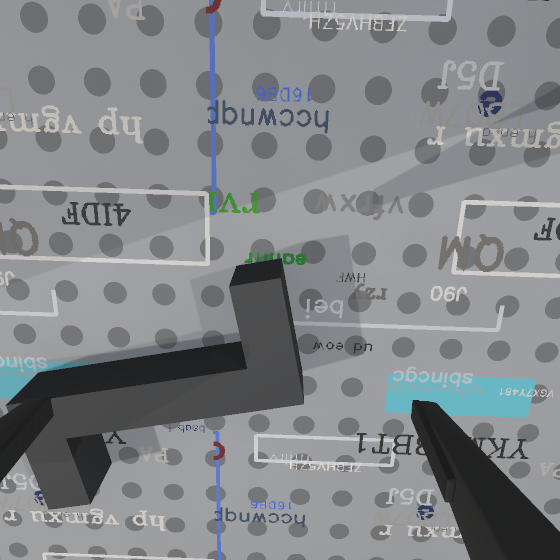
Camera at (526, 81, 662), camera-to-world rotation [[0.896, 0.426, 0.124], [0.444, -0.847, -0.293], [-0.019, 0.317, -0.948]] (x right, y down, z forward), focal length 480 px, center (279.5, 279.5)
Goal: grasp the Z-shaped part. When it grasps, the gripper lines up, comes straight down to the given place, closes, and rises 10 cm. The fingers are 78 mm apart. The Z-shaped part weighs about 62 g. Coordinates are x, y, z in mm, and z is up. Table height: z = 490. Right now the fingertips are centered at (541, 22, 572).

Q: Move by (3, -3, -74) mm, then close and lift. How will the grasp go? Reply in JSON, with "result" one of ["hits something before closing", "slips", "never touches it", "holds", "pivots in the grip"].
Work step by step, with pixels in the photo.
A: Open fingertips: (154, 301) and (366, 301)
Their height above the table: 8 mm
Way in: clear.
The fingers overlap it by 16 mm from their tips.
Width at the pads: 17 mm
Once gripped, the pads press on it about 10° from head-on.
Weight: about 62 g
Center of mass: (162, 387), 51 mm horizontally from the middle of where it's gripped
The pads can hold that.
Answer: {"result": "holds"}

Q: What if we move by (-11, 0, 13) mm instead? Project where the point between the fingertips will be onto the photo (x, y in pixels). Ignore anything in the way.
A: (171, 423)

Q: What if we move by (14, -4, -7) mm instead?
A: (282, 424)
